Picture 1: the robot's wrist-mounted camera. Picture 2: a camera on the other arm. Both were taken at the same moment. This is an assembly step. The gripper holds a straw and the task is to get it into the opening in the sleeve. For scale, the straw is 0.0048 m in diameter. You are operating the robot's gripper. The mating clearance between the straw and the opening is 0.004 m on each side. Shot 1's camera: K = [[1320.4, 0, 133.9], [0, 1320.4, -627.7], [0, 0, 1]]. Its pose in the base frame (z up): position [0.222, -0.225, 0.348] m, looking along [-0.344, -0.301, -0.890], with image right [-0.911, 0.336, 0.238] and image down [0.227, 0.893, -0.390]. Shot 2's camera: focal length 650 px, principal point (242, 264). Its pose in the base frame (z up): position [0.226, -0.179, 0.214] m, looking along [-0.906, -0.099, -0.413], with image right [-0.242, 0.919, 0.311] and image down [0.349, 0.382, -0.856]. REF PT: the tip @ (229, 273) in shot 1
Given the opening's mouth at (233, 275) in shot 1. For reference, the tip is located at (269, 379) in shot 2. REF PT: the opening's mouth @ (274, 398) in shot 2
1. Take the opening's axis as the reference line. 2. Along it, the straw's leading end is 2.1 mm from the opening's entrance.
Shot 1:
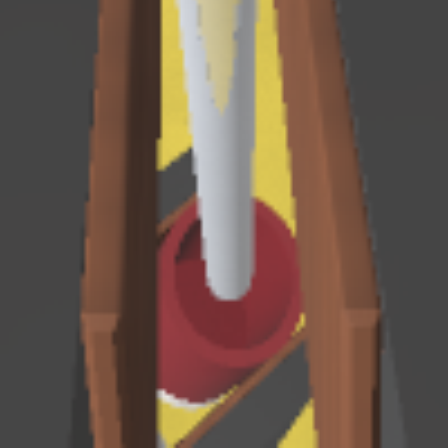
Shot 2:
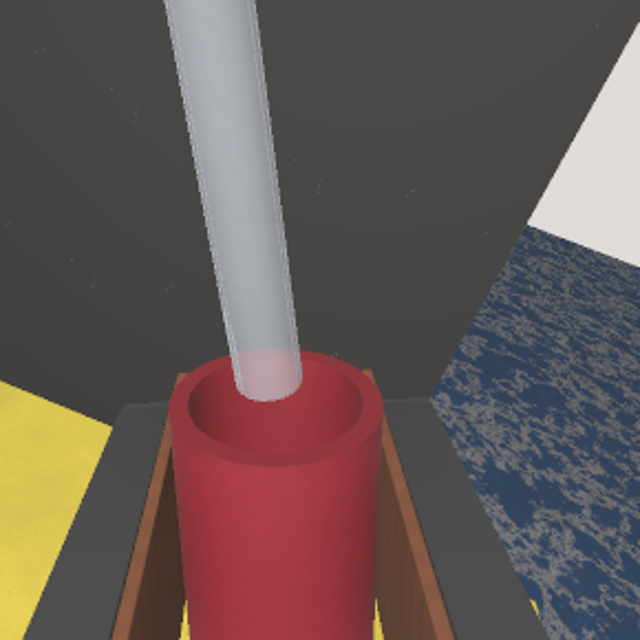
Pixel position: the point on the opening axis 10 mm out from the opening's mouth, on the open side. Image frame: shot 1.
(248, 257)
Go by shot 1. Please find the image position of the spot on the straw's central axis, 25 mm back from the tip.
(226, 219)
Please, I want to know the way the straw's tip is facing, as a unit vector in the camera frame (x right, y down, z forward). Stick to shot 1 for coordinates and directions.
[0.06, 0.69, 0.72]
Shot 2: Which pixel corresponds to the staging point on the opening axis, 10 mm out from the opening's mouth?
(271, 273)
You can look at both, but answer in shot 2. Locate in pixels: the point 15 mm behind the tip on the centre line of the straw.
(238, 185)
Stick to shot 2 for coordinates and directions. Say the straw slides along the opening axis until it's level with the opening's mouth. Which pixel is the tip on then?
(269, 404)
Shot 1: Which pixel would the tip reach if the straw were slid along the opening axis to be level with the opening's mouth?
(226, 277)
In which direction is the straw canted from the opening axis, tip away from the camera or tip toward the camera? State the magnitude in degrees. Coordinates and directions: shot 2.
7.4° away
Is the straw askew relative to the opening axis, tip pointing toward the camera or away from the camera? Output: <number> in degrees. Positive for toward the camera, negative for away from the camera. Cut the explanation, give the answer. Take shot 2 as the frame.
-7.4
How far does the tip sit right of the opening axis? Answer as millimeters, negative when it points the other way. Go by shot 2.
0
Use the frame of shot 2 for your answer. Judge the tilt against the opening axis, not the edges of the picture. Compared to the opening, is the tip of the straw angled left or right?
Right.
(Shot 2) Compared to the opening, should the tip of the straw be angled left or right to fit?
Left.
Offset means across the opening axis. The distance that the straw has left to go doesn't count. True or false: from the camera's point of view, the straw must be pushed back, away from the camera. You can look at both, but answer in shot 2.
True
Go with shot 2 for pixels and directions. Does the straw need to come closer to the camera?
No.
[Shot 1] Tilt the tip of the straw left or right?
Left
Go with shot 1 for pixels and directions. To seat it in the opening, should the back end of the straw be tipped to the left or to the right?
right
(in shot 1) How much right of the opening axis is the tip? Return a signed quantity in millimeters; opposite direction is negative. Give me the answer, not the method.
-1
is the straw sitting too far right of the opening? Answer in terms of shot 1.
no
